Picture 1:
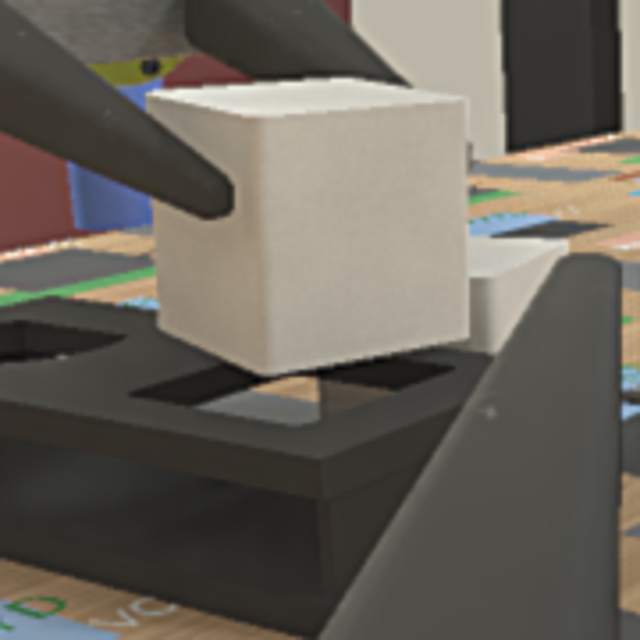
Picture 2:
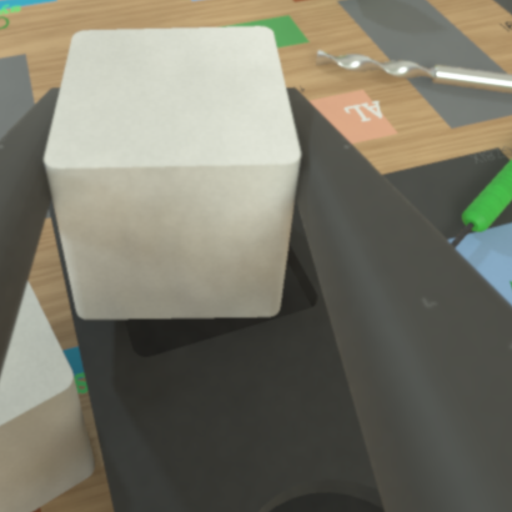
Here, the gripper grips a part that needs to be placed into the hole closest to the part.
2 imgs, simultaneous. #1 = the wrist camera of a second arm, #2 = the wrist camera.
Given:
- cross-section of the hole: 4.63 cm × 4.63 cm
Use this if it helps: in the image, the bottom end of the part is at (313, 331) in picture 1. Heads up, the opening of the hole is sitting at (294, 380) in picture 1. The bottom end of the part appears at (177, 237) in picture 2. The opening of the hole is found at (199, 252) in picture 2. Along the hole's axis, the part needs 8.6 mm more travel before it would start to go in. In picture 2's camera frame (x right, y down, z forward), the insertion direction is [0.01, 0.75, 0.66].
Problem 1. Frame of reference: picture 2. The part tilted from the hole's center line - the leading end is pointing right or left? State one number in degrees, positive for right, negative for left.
1
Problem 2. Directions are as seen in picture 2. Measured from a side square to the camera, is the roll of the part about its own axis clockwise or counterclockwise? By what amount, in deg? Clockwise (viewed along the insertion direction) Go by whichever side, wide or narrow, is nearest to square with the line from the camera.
1 degree clockwise
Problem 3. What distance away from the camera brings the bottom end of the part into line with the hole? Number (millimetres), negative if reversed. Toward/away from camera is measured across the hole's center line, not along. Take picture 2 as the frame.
2
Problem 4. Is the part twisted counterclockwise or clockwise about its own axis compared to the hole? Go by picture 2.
clockwise
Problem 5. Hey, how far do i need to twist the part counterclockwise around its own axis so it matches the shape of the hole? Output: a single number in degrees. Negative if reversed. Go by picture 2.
17
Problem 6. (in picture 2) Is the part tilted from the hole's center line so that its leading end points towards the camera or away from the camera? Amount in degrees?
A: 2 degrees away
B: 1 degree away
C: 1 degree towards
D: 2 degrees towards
D
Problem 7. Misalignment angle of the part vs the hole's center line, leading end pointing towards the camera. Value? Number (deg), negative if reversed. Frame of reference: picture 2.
2
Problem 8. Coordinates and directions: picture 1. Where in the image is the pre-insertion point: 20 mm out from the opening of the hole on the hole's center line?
(287, 279)
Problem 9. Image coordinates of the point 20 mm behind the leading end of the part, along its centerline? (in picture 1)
(309, 231)
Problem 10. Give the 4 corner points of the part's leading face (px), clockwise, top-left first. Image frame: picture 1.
(154, 326), (353, 294), (475, 336), (265, 376)
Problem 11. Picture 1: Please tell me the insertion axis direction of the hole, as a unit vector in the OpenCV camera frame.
[0.03, 0.97, 0.22]
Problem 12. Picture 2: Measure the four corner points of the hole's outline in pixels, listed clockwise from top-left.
(92, 208), (248, 170), (323, 304), (136, 361)
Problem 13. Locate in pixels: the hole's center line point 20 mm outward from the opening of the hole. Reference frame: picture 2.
(201, 202)
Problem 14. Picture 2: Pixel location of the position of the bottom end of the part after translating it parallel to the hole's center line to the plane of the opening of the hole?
(177, 257)
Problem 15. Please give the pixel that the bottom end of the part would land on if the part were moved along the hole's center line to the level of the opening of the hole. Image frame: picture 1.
(316, 374)
